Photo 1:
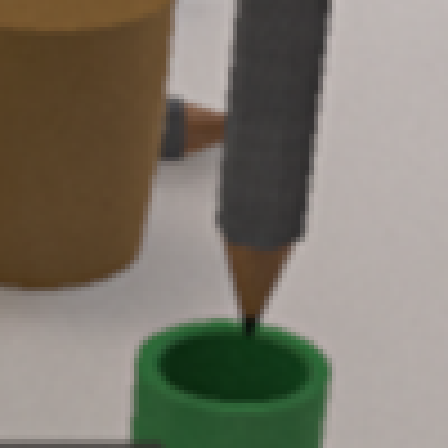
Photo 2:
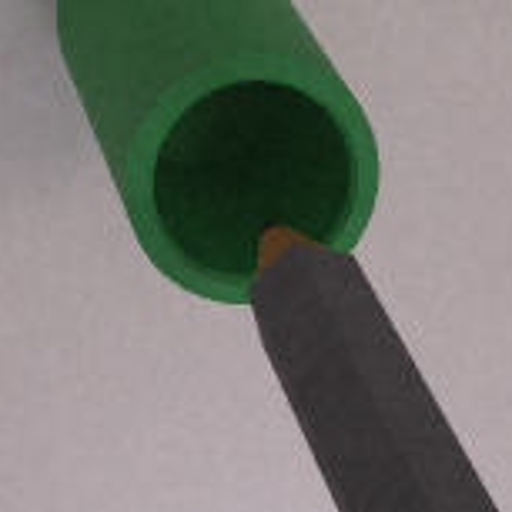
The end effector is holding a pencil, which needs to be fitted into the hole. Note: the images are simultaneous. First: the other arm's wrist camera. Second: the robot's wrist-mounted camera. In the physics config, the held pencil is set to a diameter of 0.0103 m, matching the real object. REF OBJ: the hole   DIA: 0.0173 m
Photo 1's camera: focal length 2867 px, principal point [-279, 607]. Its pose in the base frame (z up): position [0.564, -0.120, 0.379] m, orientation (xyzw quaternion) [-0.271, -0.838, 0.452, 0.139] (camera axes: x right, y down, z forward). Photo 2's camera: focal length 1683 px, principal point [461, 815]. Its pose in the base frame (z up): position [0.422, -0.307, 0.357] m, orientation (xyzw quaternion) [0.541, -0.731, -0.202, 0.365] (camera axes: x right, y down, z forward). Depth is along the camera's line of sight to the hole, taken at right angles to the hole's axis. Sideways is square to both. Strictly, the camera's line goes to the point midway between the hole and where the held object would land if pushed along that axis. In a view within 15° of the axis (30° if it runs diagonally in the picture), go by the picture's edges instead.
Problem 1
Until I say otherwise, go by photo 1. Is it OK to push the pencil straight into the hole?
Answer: Yes. It's lined up and straight, so push it straight in.
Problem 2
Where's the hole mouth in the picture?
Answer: [232, 364]
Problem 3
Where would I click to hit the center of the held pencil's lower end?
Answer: [248, 335]
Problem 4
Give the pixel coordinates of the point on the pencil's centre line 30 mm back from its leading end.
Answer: [274, 91]
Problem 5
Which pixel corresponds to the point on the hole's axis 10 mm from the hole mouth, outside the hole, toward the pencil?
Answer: [240, 286]
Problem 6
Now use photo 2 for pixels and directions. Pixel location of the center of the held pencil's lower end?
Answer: [269, 224]
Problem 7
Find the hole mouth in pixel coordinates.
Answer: [255, 185]
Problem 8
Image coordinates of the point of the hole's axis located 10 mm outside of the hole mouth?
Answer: [283, 240]
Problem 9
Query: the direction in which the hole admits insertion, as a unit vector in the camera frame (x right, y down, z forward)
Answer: [-0.31, -0.69, 0.65]
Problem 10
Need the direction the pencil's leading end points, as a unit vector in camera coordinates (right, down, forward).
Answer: [-0.31, -0.69, 0.65]
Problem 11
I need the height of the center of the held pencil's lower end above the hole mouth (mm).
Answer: 3.1 mm
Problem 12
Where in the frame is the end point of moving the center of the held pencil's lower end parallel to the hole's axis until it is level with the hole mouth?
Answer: [260, 208]
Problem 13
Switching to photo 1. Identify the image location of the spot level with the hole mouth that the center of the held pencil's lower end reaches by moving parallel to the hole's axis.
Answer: [246, 359]
